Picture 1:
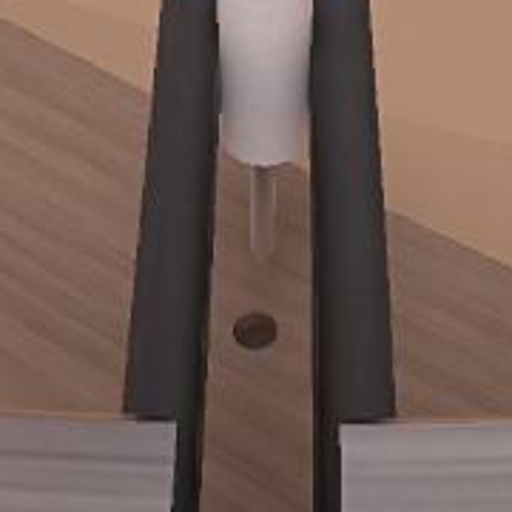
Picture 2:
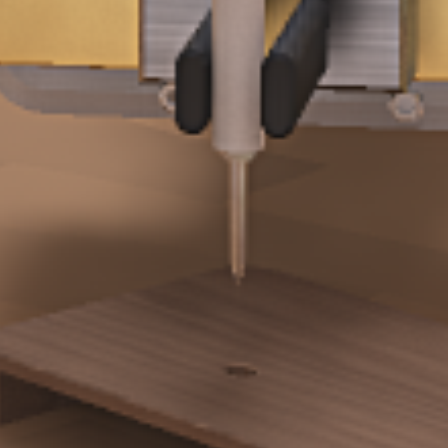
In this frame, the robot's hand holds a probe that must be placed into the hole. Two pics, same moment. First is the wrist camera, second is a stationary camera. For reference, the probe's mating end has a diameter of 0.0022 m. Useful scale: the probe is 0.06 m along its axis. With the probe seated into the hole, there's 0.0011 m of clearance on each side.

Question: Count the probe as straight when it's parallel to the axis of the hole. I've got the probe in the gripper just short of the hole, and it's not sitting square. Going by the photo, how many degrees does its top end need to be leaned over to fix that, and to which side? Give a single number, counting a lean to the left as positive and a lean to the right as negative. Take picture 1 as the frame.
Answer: 2.5°
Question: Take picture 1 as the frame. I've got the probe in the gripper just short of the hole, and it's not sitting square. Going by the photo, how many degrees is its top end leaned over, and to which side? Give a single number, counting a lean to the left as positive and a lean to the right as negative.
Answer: -2.5°
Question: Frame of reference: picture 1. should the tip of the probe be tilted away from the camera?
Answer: no
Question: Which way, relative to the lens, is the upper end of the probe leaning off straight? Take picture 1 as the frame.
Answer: Toward the lens
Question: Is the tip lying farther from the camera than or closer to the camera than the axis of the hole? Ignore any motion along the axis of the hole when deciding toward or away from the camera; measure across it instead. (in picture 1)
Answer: Closer
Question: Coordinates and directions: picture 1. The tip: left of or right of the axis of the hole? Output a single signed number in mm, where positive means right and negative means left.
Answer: 1.0
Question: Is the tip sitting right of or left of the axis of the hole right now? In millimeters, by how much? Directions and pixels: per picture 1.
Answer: 1.0 mm right
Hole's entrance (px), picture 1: (255, 329)
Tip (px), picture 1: (261, 266)
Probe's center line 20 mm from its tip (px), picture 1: (263, 125)
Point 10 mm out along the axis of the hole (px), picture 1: (251, 271)
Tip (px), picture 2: (237, 284)
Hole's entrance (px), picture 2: (241, 370)
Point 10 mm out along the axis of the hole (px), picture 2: (244, 298)
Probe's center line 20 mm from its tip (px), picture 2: (238, 139)
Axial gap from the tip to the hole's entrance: 11.8 mm
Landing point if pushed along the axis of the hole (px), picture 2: (234, 367)
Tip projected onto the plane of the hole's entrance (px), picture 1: (265, 335)
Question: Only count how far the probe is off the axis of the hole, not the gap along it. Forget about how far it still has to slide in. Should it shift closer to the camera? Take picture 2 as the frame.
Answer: Yes
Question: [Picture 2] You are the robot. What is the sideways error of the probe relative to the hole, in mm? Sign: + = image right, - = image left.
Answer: -0.9 mm
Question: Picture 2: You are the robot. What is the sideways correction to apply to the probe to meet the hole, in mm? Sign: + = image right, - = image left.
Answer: +0.9 mm
